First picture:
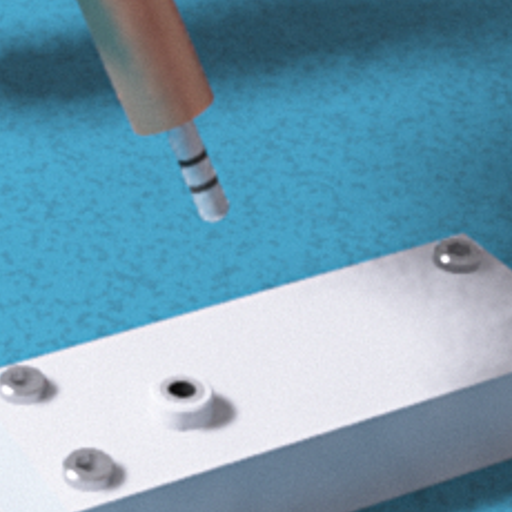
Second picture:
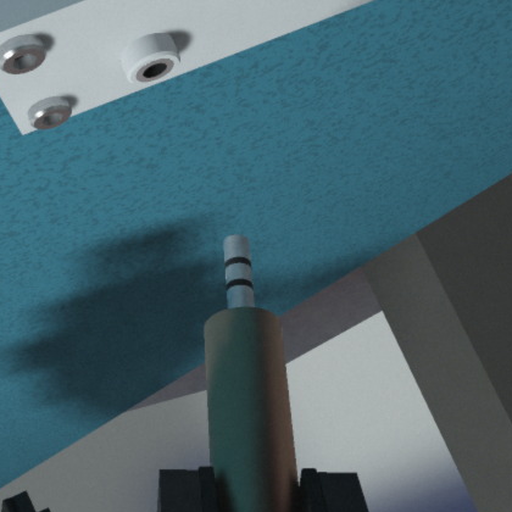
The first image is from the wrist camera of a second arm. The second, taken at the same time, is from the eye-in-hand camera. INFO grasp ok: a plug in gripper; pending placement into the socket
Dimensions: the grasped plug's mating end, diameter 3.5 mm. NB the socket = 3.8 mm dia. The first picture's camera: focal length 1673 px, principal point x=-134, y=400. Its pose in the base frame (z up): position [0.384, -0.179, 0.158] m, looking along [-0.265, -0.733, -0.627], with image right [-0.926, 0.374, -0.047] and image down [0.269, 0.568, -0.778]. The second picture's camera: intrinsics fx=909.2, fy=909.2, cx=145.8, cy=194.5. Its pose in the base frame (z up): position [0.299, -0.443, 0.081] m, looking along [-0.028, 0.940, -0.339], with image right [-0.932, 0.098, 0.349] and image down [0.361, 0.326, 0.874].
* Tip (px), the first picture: x=217, y=215
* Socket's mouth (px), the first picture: x=181, y=389
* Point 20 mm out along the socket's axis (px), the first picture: x=193, y=262
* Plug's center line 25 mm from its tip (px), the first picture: x=137, y=28
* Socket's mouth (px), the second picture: x=154, y=70
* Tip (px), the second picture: x=236, y=239
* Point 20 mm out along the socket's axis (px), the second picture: x=205, y=189
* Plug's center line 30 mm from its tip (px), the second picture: x=251, y=446
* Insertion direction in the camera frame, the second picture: [-0.35, -0.87, 0.34]
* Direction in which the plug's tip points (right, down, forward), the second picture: [0.00, -0.78, 0.63]
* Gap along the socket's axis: 27.5 mm
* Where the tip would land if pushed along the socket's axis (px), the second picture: x=164, y=73
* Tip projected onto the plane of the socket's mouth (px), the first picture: x=199, y=395

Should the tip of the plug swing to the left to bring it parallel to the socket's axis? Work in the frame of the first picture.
Yes

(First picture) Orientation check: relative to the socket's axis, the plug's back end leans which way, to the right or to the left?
Left

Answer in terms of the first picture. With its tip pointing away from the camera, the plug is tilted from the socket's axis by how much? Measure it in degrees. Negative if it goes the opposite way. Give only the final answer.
-7

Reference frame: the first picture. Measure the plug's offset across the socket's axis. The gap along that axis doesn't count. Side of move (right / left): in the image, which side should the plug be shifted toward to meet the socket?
Left

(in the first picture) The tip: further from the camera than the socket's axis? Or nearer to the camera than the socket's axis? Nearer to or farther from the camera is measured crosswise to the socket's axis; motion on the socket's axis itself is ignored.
Nearer

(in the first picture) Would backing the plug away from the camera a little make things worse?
No

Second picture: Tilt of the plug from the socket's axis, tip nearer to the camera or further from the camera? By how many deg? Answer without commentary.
Further, 23 deg

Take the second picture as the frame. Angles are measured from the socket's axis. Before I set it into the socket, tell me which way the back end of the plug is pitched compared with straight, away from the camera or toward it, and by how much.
Toward the camera by 23°
